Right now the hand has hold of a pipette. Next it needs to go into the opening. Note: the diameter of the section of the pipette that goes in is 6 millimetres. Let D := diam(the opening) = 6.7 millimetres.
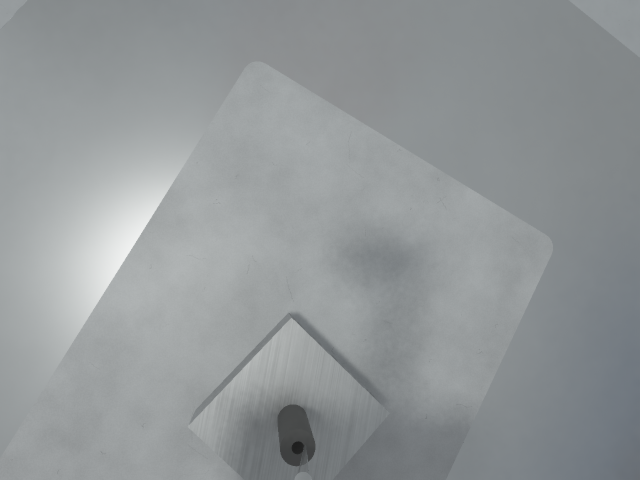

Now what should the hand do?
Swing the pipette's tail end 8.4° right and 2.0° towards the camera, pivoting on its tip. Shift the pipette 3.9 mm left. Then push it straight in.

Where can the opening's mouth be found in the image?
(297, 447)

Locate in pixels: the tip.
(305, 446)

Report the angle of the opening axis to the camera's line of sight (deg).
23.7°

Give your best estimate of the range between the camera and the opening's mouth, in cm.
24.0 cm

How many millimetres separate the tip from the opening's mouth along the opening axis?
1.2 mm

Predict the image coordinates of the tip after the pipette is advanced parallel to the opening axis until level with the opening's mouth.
(304, 445)

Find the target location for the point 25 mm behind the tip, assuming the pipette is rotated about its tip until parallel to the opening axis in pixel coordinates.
(310, 469)

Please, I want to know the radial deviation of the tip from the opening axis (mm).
3.9 mm
